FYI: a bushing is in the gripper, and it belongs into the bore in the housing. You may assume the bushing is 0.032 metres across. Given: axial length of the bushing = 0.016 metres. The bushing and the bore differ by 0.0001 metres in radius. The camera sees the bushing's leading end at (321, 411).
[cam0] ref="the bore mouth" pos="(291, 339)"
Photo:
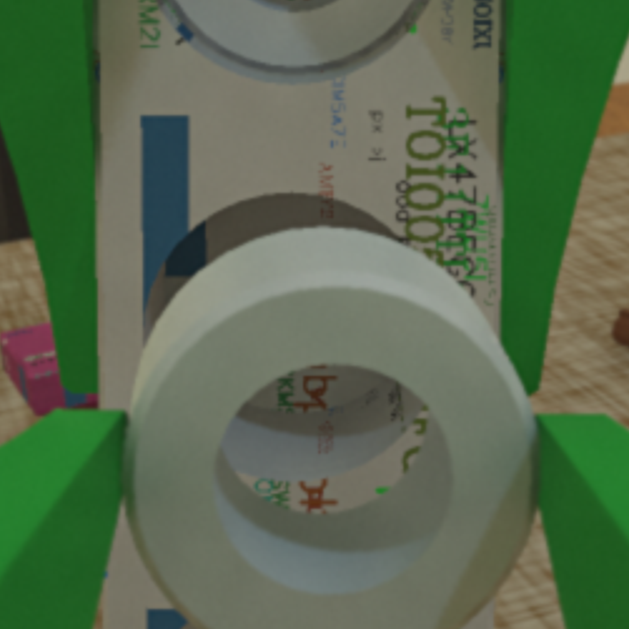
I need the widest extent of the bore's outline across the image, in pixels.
298 px
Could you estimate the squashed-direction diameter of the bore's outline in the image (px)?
287 px
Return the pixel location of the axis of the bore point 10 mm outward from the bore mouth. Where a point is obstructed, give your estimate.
(289, 366)
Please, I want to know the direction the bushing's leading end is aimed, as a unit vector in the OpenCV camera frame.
[-0.04, -0.15, 0.99]
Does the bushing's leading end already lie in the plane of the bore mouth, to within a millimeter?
no
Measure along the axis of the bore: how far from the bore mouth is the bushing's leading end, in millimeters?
38.5 mm
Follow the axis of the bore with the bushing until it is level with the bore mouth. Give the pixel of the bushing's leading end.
(323, 296)
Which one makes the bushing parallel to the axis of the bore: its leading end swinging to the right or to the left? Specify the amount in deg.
right, 3.5°
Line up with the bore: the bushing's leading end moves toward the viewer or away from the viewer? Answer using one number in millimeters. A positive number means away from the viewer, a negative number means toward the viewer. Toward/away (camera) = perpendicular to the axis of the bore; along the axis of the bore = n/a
4.9
